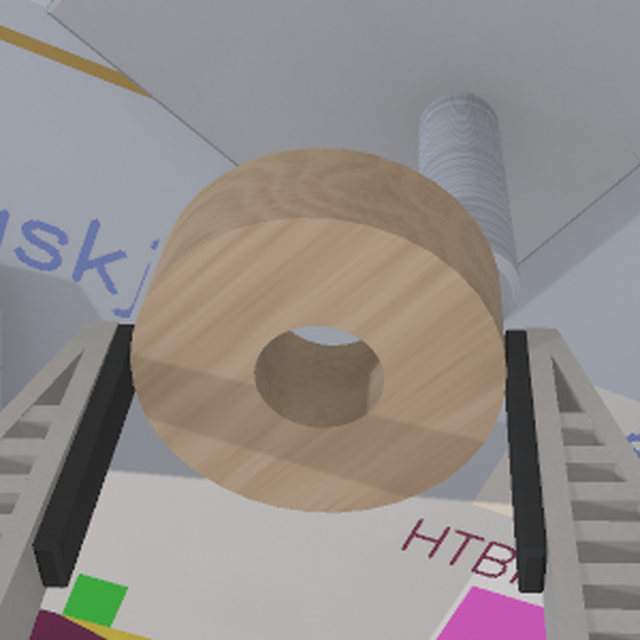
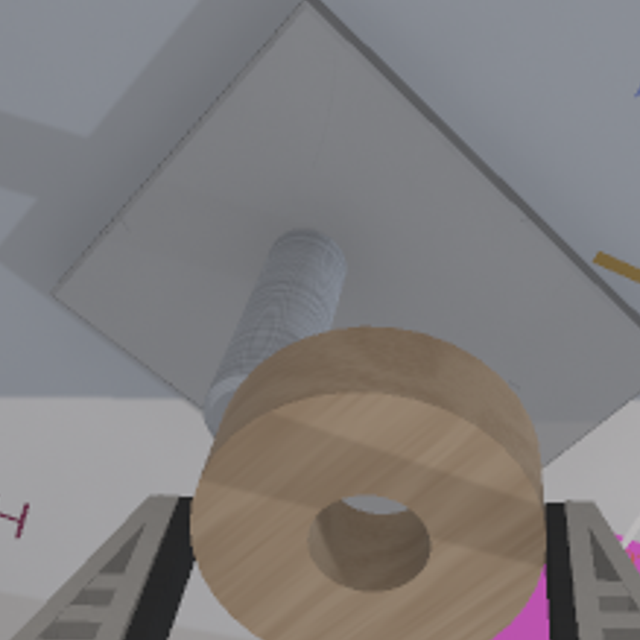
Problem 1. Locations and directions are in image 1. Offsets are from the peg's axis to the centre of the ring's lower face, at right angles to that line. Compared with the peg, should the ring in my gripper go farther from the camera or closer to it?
It should go farther from the camera.

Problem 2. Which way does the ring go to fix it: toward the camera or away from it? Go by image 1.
Away from the camera, 2.9 mm.

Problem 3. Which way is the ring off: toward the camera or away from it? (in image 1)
Toward the camera, 2.9 mm.

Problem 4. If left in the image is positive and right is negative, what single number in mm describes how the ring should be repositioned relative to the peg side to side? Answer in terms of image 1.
-17.3 mm

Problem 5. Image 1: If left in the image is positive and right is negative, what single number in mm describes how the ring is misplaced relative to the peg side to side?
+17.3 mm

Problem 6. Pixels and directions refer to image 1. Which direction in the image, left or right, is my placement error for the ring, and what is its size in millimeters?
Left, 17.3 mm
